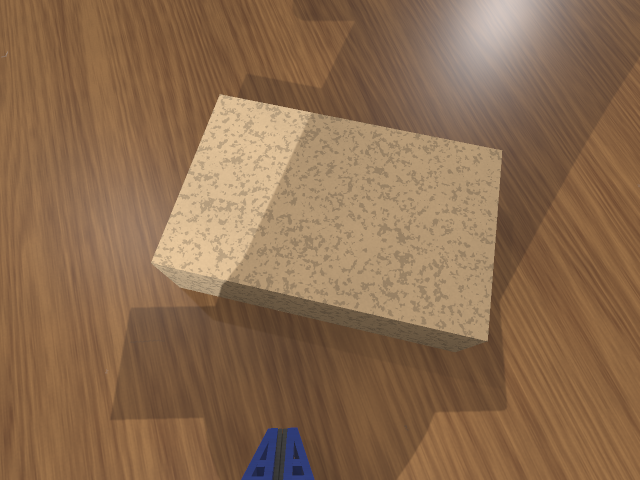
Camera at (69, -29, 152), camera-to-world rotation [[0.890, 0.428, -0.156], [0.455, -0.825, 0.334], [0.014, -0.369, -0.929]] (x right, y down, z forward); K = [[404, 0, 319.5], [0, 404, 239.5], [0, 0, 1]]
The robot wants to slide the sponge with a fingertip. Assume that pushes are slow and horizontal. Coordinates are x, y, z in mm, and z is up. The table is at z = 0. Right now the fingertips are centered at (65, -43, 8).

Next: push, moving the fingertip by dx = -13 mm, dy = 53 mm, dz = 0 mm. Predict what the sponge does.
It slides along with almost no turn.

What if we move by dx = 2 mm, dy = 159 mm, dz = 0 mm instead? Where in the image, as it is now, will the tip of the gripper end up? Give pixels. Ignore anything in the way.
(457, 88)

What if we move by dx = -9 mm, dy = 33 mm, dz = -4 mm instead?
(307, 330)

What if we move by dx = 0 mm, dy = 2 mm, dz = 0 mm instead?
(286, 427)

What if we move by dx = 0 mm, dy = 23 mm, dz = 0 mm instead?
(315, 367)
